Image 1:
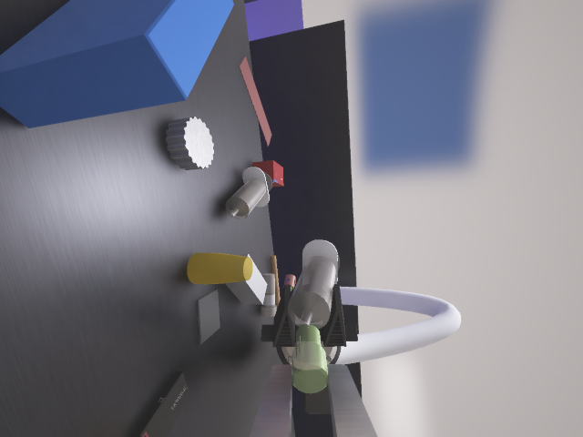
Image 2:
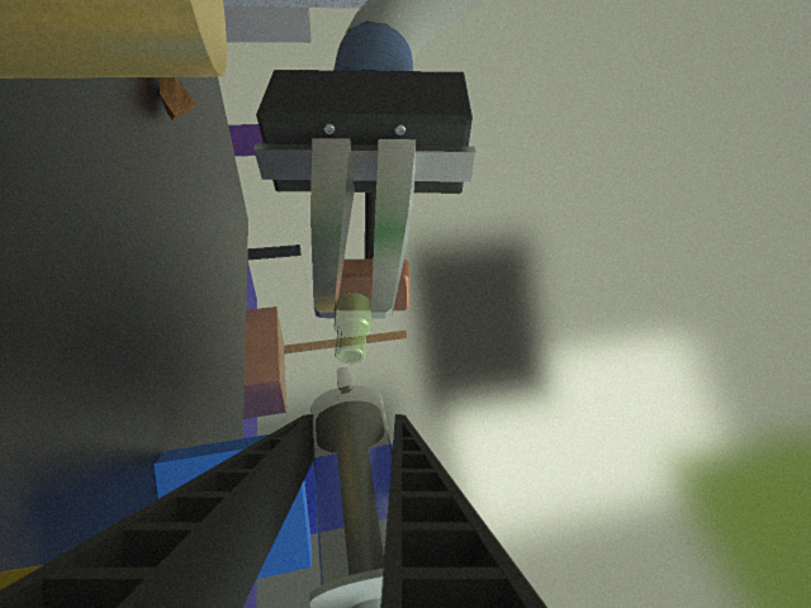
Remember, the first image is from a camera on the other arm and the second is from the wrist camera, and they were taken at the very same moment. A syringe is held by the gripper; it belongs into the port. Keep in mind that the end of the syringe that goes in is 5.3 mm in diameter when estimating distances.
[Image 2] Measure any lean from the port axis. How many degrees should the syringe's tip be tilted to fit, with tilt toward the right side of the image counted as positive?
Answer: 10.1°

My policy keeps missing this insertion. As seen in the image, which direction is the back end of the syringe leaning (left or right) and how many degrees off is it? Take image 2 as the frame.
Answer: Right, 10.1 degrees

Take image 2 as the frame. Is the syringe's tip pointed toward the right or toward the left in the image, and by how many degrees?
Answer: Toward the left, 10.1°

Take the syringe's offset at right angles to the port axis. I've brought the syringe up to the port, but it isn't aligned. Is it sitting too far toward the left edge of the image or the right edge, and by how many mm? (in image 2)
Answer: The left edge, 2 mm

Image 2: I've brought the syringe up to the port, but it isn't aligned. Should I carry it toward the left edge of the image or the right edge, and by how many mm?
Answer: The right edge, 2 mm

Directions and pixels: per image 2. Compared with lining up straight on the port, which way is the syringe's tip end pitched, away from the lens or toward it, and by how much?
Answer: Away from the lens, 6.3°

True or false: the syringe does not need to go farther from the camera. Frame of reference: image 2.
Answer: False

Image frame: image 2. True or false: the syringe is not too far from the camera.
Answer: True
